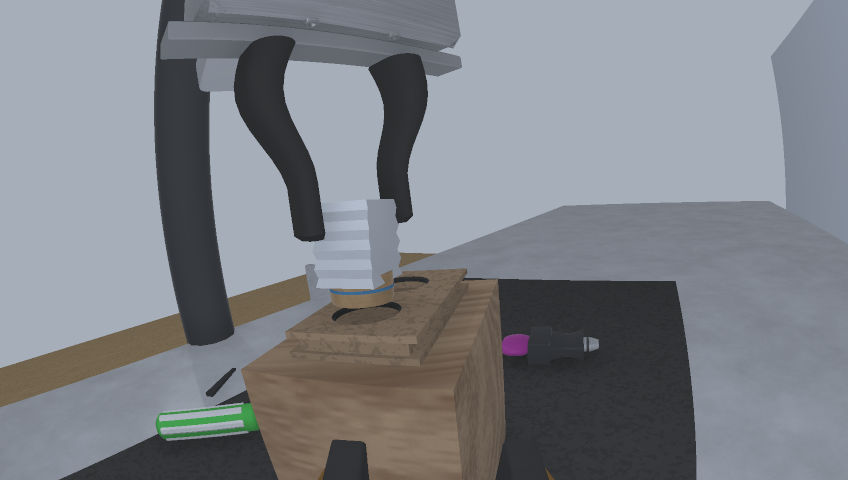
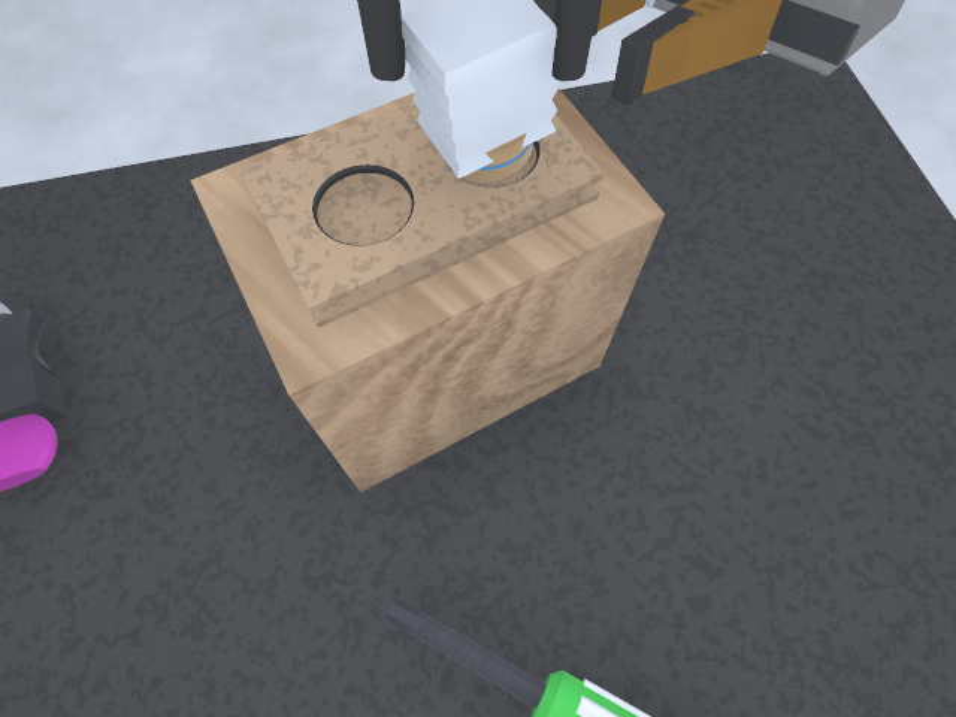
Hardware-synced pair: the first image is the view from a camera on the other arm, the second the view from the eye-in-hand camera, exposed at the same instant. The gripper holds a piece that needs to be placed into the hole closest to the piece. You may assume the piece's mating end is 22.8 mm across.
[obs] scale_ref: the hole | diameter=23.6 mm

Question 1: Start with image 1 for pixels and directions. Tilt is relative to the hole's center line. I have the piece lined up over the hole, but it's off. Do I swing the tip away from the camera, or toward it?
Away from the camera.

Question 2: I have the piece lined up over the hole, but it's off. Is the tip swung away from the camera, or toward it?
Toward the camera.

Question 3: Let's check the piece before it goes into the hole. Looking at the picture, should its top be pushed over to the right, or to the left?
Left

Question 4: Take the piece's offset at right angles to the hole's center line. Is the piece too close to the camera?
No.
